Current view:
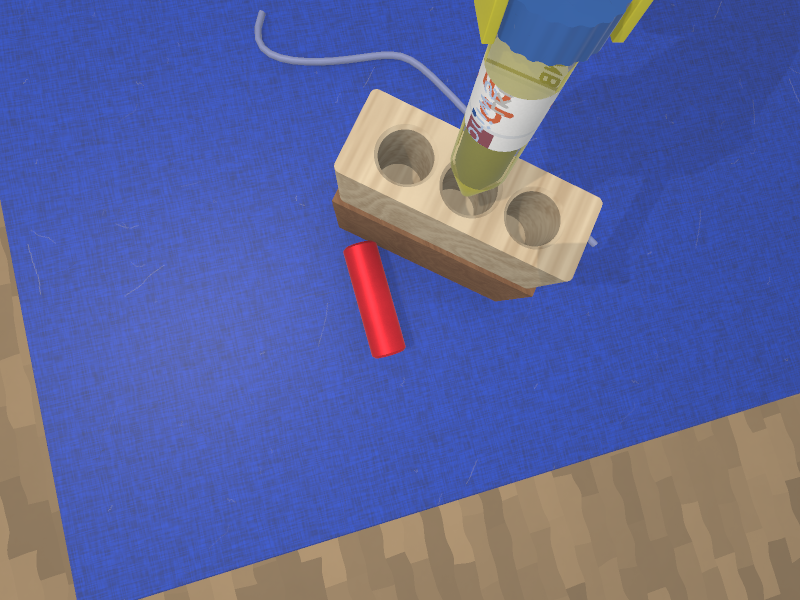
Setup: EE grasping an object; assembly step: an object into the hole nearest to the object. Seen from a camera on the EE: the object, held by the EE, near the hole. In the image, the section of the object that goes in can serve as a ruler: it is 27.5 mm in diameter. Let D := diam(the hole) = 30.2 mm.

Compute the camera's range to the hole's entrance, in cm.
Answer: 21.4 cm
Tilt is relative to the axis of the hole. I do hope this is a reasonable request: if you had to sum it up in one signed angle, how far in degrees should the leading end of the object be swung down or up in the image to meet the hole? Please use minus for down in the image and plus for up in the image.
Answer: +11°
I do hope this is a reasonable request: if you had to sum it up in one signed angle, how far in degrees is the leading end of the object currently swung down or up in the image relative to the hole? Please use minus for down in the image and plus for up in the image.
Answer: -11°
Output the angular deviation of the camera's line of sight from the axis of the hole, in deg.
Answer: 25
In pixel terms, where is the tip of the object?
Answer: (467, 190)
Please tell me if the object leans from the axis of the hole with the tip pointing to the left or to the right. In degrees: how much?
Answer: 1 deg right
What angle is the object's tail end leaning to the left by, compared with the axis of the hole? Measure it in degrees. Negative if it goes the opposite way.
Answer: 1
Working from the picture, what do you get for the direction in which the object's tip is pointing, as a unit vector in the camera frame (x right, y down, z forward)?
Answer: [-0.06, 0.28, 0.96]
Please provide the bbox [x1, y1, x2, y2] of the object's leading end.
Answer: [460, 184, 473, 196]
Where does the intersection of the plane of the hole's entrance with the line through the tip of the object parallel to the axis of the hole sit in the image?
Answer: (466, 191)
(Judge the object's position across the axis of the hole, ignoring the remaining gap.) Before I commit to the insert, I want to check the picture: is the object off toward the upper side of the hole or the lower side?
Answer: It's off toward the lower side in the picture.
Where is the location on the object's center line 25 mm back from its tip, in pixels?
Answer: (480, 163)
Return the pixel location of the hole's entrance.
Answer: (471, 186)
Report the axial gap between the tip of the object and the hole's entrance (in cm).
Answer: 0.17
